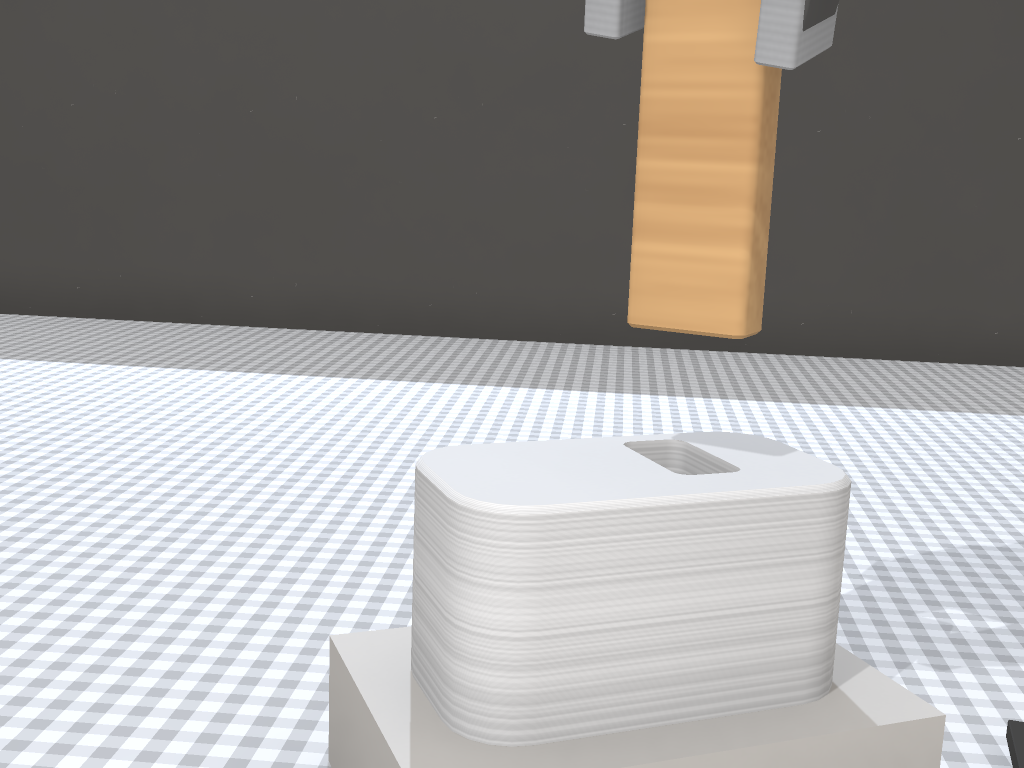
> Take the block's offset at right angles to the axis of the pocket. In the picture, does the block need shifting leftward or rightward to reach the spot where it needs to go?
It needs shifting leftward.

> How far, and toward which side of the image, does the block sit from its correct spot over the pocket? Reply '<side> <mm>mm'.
right 1mm

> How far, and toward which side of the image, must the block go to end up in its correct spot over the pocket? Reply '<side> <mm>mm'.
left 1mm
